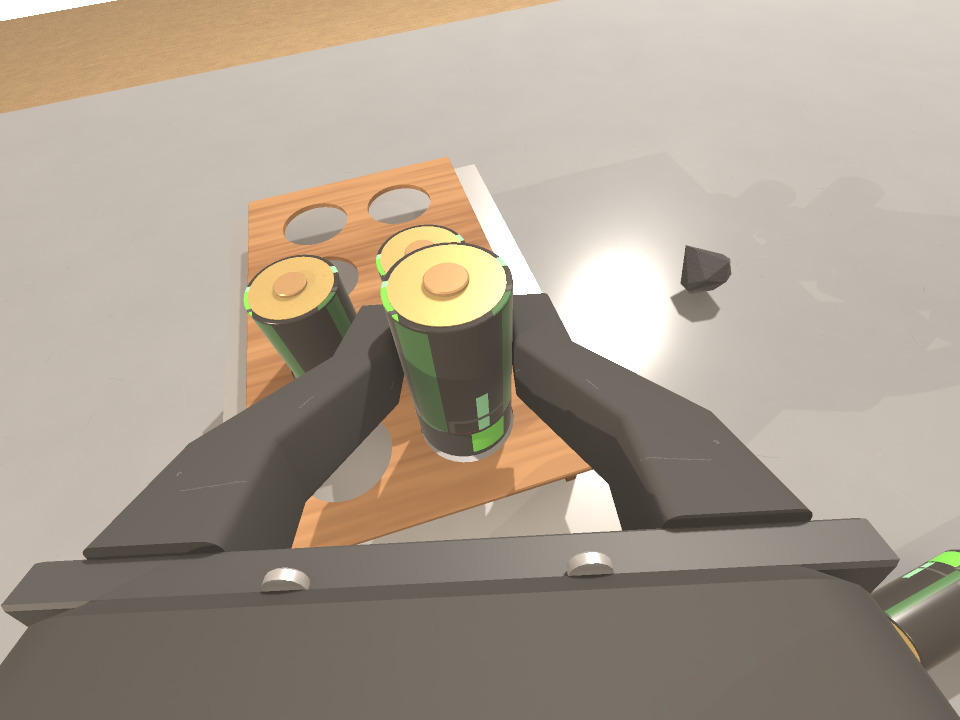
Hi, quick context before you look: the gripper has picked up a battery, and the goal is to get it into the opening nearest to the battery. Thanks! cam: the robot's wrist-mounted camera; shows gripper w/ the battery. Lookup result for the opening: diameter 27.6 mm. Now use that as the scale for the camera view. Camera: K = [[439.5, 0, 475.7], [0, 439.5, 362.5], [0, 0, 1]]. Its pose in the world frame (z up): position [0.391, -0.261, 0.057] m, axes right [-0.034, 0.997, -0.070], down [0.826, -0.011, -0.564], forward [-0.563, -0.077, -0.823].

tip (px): [465, 415]
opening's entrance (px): [466, 417]
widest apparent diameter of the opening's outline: 93 px
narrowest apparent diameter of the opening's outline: 83 px
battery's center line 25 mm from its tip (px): [457, 361]
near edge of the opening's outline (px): [475, 461]
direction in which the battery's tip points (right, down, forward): [0.05, 0.61, 0.79]
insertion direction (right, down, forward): [0.07, 0.56, 0.82]
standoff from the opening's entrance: 5 mm
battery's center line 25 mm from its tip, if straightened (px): [455, 366]
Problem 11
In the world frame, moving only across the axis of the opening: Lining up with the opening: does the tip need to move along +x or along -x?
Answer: -x
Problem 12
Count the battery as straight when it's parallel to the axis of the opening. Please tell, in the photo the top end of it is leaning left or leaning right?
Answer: right
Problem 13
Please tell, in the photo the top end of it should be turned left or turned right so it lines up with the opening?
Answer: left
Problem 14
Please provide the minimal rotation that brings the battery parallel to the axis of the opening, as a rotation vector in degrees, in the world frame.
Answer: [1, 4, 0]
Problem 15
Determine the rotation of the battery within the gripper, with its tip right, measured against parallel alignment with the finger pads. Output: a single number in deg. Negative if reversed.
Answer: 0
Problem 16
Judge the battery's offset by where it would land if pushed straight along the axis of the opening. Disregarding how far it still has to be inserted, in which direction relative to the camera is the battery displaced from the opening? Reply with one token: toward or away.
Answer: toward
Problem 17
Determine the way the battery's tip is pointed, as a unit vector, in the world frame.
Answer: [0.06, -0.01, -1.00]
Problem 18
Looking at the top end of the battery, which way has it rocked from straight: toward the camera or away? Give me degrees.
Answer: Away from the camera, 3°
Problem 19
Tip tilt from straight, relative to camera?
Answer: 3° toward the camera.
